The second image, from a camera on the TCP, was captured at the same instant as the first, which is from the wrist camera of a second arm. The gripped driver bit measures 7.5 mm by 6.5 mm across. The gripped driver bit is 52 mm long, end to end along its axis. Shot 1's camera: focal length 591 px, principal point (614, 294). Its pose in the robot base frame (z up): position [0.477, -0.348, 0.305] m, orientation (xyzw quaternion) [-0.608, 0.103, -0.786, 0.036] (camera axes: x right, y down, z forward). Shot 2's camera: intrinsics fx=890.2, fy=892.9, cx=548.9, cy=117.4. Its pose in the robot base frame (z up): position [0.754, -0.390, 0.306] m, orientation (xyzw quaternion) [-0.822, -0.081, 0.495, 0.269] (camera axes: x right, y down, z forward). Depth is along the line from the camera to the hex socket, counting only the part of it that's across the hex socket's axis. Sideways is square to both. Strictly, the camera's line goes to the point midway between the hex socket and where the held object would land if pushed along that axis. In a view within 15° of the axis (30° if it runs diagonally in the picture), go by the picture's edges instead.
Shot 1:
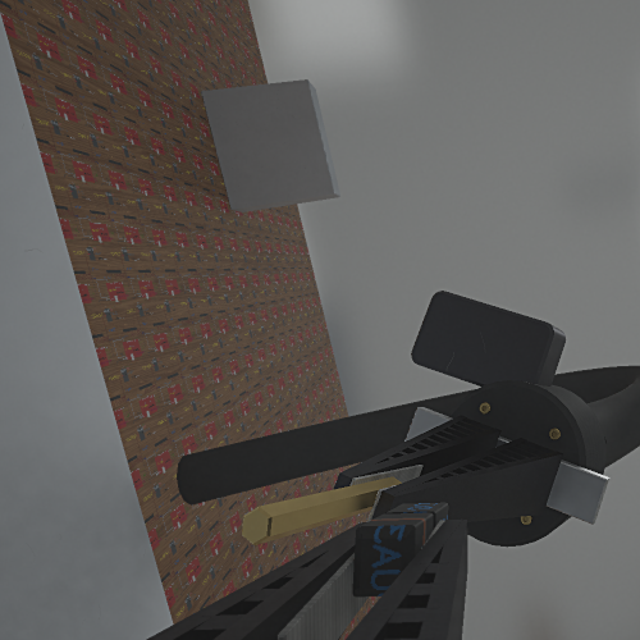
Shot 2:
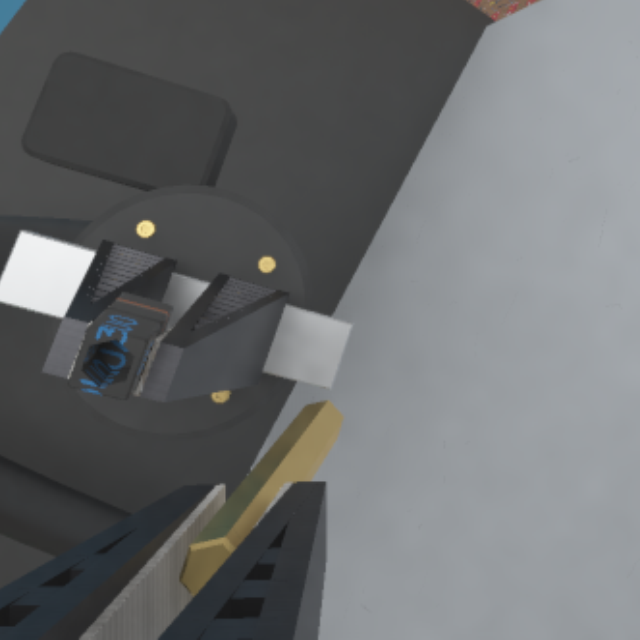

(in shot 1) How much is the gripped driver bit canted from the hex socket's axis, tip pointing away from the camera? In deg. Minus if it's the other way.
+11

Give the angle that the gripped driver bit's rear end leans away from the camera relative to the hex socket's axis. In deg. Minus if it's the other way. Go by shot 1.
-11

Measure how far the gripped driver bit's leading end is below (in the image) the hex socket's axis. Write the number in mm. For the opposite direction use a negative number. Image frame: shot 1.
-15.2

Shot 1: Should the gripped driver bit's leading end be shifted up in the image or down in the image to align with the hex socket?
down

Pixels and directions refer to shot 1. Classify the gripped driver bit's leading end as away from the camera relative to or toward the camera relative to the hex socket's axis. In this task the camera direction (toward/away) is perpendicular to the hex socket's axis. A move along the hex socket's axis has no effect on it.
away

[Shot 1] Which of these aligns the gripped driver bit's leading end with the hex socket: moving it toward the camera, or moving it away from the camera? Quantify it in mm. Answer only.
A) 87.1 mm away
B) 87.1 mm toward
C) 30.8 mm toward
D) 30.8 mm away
C

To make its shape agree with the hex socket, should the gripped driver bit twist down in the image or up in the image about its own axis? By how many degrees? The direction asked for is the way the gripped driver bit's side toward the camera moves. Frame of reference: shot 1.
up, 1°
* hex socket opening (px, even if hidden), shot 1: (423, 530)
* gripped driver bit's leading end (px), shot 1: (255, 526)
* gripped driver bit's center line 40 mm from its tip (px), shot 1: (369, 496)
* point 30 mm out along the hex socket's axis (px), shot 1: (457, 505)
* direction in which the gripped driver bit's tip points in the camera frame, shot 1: [-0.17, -0.18, -0.97]
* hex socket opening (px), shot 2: (107, 363)
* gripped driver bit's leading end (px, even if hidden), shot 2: (322, 421)
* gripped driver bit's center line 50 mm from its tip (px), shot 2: (217, 566)
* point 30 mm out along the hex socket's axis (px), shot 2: (47, 436)
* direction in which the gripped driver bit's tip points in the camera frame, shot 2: [-0.03, 0.03, 1.00]
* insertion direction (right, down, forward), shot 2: [-0.23, -0.03, 0.97]
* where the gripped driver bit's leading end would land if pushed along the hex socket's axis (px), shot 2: (322, 412)
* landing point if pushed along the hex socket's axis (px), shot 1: (243, 530)
